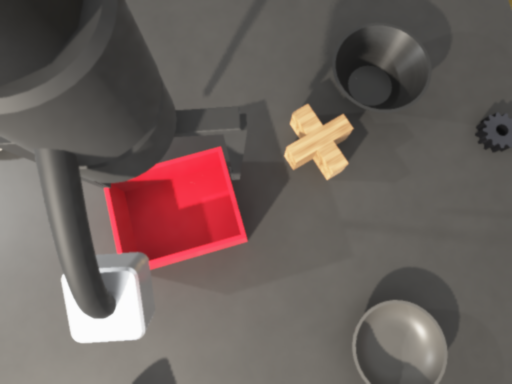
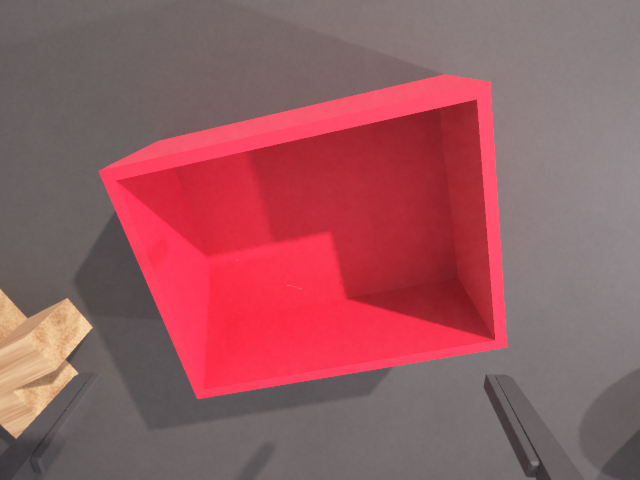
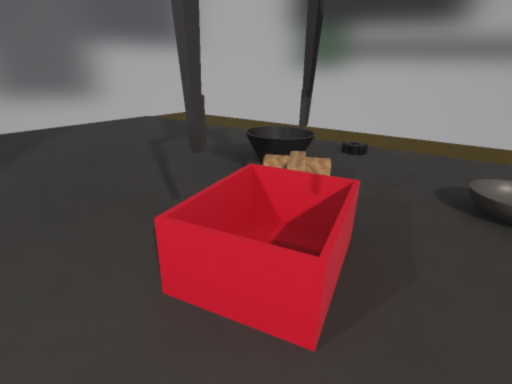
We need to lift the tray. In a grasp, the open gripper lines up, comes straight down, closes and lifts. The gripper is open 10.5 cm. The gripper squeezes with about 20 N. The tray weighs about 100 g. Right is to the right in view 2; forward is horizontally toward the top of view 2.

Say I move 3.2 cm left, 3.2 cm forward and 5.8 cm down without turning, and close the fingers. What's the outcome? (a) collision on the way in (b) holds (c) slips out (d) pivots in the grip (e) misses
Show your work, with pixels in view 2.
Open fingertips: (75, 202) and (356, 202)
Their height above the table: 2.9 cm
Way in: clear.
The fingers overlap it by 2.2 cm from their tips.
Width at the pads: 0.4 cm
Once gripped, the pads press on it about 5° from head-on.
Weight: about 100 g
Center of mass: (320, 231), 6.5 cm horizontally from the middle of where it's gripped
The pads can hold that.
Answer: b

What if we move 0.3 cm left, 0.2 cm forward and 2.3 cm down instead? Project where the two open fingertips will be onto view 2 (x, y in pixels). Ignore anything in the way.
(128, 325) and (452, 326)

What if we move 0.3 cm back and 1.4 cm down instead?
(126, 355) and (467, 356)
